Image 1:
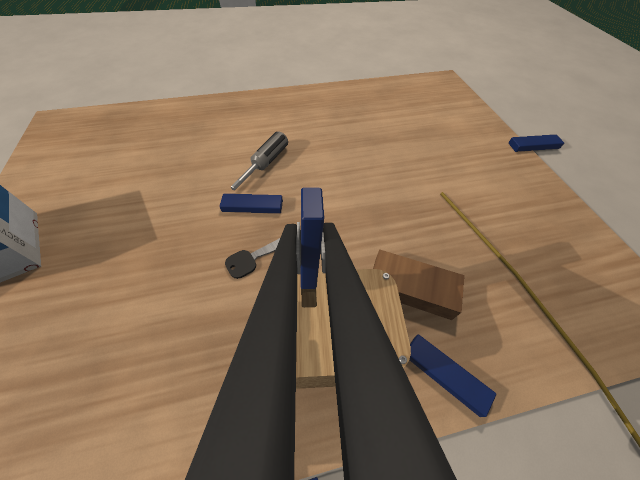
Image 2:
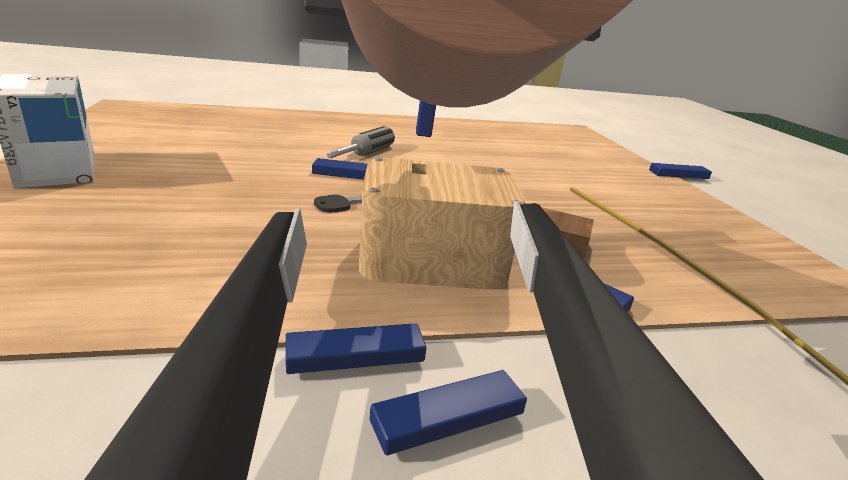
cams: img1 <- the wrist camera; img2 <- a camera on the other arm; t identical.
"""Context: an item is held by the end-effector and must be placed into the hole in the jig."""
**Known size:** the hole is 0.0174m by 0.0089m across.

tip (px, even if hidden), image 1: (308, 275)
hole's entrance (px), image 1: (308, 293)
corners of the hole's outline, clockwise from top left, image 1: (301, 279), (315, 279), (317, 307), (301, 307)
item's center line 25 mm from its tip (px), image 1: (309, 248)
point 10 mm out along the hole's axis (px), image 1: (308, 285)
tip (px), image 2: (423, 133)
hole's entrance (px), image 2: (419, 168)
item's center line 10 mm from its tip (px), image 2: (426, 114)
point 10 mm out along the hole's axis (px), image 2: (421, 151)
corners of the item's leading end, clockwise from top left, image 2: (416, 129), (429, 131), (430, 137), (417, 135)
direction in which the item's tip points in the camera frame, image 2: [-0.14, 0.90, 0.40]
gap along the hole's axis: 19.5 mm
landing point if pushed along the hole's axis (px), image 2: (419, 167)
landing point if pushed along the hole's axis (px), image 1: (308, 290)
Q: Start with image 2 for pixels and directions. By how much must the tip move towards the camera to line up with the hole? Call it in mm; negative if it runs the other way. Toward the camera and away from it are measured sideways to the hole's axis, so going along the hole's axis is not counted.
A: 1.7
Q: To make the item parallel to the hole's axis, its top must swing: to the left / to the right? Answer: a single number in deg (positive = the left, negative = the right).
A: 2
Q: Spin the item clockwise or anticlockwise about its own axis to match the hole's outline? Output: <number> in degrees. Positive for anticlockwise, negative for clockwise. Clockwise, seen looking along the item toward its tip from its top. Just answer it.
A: 0
